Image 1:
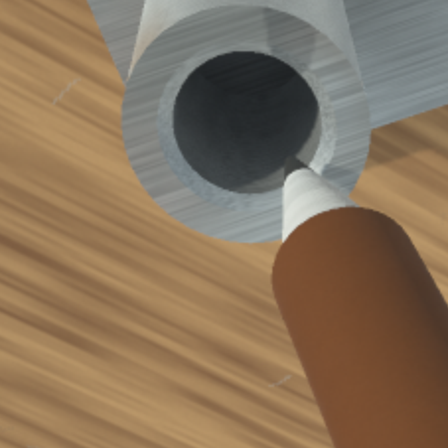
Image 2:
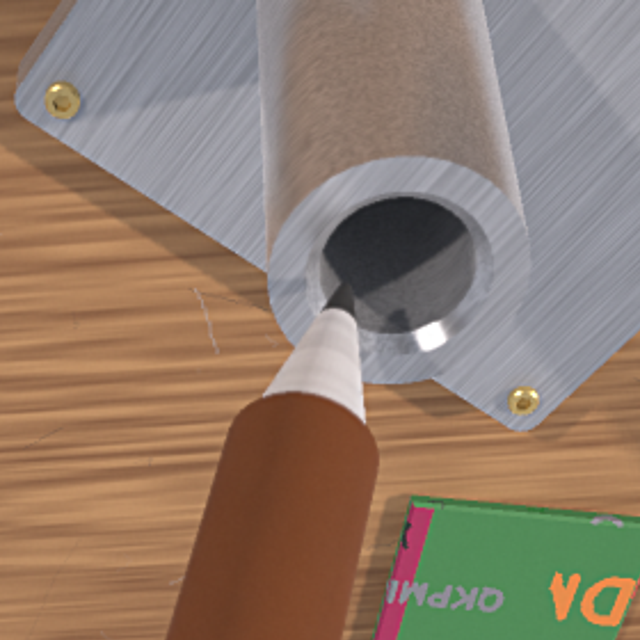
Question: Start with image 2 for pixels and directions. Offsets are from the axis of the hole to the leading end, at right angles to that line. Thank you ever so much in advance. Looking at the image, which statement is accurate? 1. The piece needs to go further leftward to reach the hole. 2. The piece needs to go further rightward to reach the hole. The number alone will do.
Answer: 2
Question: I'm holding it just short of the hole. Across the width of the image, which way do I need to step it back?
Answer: To the right.
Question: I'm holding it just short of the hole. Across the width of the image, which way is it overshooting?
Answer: To the left.
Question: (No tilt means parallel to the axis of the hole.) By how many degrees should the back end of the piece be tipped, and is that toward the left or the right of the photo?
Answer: 11°, toward the right.
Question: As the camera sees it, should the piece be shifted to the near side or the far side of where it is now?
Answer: the far side
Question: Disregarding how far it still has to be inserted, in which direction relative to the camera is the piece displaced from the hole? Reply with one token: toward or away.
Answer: toward
